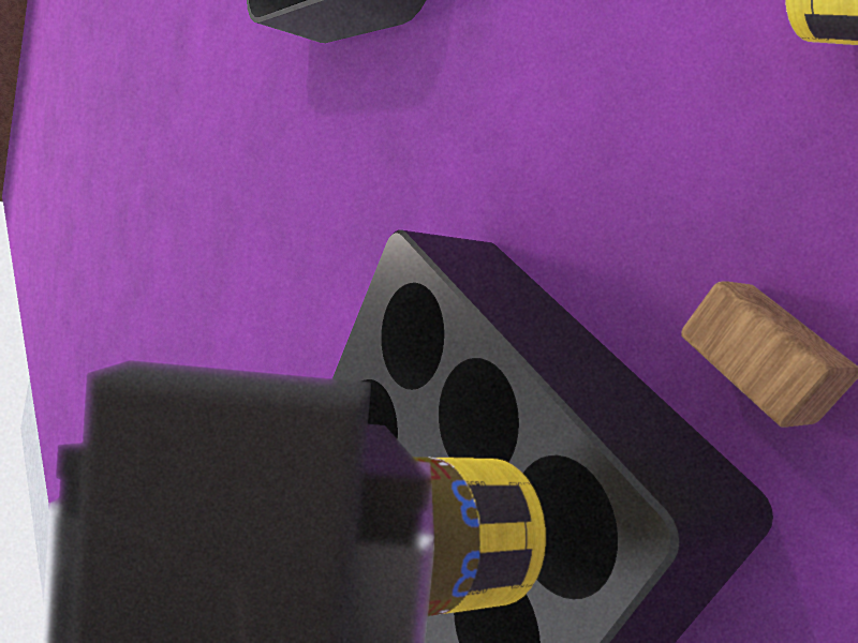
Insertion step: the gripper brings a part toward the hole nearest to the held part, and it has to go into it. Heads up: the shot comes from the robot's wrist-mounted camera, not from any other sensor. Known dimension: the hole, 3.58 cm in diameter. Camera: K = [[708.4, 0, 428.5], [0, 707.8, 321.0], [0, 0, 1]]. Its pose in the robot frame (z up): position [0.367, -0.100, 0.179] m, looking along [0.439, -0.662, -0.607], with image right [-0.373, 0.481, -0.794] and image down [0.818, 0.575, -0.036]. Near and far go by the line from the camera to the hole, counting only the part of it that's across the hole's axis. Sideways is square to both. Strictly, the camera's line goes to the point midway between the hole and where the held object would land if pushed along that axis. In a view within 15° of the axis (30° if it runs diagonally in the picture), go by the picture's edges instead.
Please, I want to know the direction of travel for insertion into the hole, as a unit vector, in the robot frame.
[0.00, 0.00, -1.00]

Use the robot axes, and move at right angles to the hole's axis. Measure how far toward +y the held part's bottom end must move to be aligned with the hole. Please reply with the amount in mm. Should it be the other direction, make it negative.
1.1

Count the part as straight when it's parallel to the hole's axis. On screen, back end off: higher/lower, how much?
Higher, 5°

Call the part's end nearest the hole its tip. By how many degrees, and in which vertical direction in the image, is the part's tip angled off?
5° down

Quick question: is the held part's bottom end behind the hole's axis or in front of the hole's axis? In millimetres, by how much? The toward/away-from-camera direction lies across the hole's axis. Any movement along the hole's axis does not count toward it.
1.1 mm in front

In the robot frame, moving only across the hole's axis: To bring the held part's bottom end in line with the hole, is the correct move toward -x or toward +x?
+x

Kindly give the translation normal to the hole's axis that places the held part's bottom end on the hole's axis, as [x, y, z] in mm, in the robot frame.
[2.0, 1.1, 0.0]

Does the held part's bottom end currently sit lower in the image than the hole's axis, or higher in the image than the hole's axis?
Higher

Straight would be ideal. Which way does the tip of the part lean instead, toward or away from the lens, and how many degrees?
Away from the lens, 2°

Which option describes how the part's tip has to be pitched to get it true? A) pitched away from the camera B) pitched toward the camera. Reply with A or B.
B

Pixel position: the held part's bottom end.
(494, 530)

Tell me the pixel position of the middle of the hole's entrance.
(560, 525)

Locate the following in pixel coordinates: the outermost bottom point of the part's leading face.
(505, 604)

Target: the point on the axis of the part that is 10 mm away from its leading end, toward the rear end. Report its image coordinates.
(462, 531)

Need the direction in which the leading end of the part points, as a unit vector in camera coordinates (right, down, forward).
[0.79, 0.14, 0.60]

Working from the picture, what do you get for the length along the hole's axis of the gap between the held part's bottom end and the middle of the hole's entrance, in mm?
23.3

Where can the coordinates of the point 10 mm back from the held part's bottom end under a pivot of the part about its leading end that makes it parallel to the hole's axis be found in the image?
(462, 536)

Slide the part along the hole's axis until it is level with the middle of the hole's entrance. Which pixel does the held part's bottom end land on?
(561, 517)
